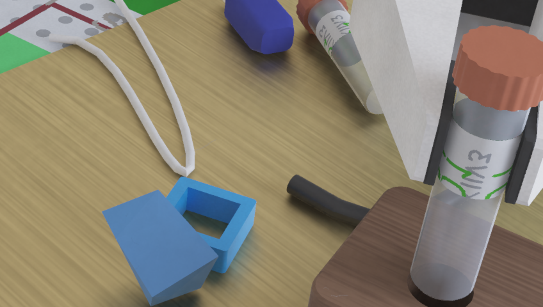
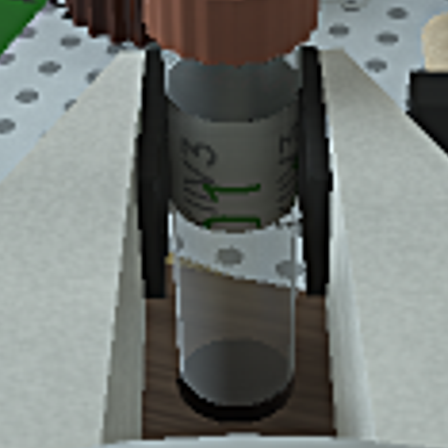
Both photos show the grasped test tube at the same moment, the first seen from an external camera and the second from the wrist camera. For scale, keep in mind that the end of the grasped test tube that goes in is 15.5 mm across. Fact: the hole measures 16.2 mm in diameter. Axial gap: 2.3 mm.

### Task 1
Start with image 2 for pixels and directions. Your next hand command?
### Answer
It's lined up and straight, so slide it straight in.
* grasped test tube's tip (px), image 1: [441, 279]
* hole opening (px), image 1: [440, 286]
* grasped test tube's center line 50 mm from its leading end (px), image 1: [490, 111]
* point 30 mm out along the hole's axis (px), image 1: [468, 192]
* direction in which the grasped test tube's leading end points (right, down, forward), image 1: [-0.11, 0.78, 0.61]
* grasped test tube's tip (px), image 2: [237, 369]
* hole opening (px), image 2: [235, 379]
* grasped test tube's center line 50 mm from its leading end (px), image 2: [232, 70]
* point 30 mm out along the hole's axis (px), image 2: [232, 218]
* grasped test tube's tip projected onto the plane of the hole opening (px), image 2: [237, 379]
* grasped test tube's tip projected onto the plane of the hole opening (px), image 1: [439, 286]
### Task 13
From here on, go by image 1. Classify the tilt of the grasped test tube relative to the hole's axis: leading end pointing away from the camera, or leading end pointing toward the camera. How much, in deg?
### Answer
0°
